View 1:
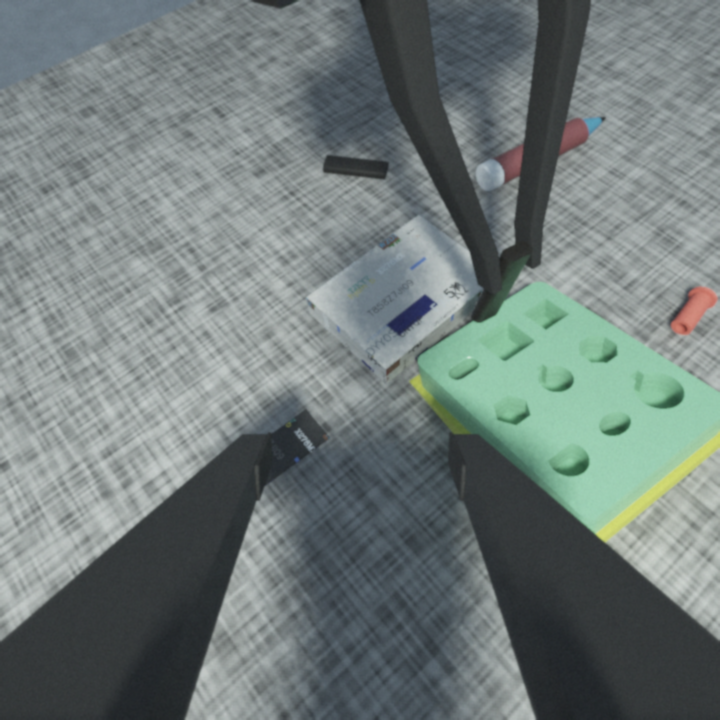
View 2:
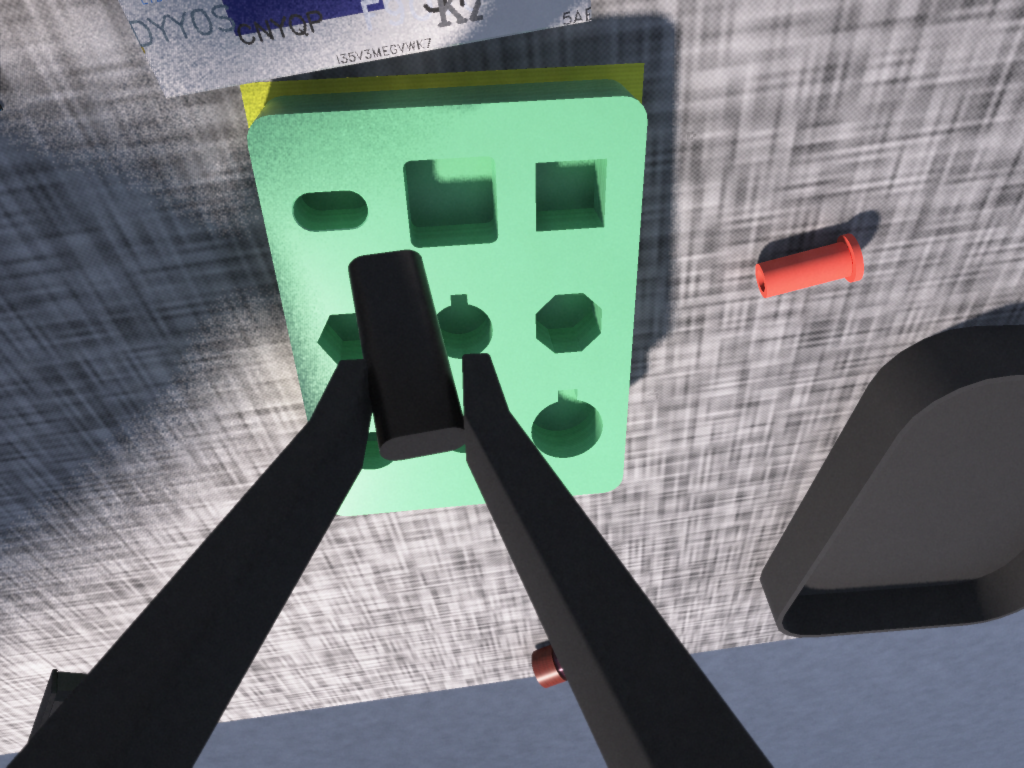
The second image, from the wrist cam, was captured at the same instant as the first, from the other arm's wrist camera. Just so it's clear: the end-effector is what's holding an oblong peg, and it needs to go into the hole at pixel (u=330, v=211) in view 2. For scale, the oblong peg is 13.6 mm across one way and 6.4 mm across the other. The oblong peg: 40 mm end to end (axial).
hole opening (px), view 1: [463, 368]
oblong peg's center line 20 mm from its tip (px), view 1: [499, 284]
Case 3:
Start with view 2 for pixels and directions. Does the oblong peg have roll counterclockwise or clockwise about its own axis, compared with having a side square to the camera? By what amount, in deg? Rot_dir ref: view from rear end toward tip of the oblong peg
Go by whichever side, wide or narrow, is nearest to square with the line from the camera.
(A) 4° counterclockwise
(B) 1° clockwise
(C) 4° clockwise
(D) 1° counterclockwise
C
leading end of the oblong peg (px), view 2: [385, 265]
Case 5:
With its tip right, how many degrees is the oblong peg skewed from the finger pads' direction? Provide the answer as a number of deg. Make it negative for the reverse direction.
-10
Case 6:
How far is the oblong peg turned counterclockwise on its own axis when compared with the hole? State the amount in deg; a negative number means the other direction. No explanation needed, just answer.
-1
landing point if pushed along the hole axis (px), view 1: [485, 355]
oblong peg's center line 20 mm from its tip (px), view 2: [403, 346]
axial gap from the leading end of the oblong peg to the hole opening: 27.5 mm
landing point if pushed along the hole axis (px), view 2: [390, 212]
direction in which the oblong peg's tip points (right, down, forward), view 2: [-0.25, -0.77, 0.59]
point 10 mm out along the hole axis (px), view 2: [325, 228]
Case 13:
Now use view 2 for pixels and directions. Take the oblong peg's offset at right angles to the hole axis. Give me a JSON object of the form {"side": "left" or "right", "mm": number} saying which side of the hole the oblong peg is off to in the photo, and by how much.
{"side": "right", "mm": 12.1}
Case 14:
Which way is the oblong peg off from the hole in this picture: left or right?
right
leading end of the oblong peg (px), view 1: [484, 313]
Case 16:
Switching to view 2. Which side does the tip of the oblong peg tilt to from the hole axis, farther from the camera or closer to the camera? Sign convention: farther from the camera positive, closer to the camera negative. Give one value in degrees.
-16
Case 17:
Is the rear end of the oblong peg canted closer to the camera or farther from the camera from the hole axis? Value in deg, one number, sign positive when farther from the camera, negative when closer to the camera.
16
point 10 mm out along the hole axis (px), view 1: [462, 353]
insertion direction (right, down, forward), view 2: [-0.10, -0.54, 0.83]
